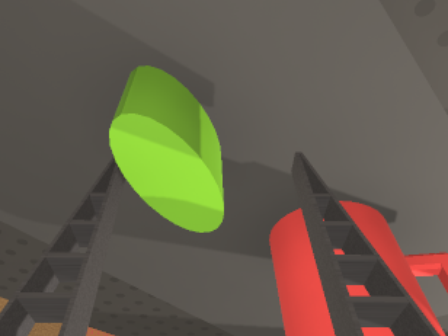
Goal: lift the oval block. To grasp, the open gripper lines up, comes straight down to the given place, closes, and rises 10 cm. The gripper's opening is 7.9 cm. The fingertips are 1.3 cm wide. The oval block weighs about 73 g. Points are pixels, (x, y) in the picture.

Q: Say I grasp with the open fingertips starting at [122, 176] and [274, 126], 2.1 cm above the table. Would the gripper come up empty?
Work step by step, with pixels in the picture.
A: Way in: clear.
The fingers overlap it by 1.3 cm from their tips.
Width at the pads: 3.5 cm
Once gripped, the pads press on it head-on.
Weight: about 73 g
Center of mass: [175, 152], 0.1 cm horizontally from the middle of where it's gripped
The pads can hold that.
Answer: No
